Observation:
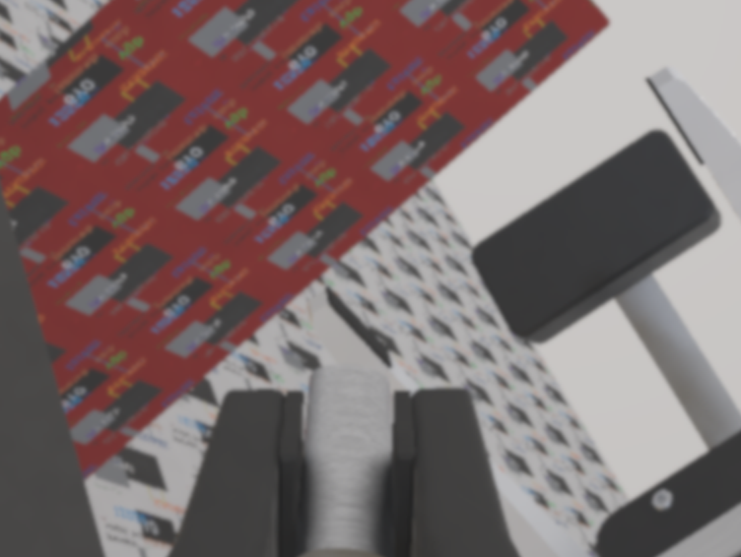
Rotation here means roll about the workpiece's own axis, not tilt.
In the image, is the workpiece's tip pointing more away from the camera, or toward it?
away
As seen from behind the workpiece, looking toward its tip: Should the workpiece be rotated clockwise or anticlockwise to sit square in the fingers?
anticlockwise
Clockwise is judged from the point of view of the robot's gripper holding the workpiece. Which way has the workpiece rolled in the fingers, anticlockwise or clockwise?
clockwise
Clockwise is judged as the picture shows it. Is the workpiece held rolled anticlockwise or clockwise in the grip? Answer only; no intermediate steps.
clockwise
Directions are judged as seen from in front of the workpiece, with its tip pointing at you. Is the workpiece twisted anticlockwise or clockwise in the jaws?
anticlockwise
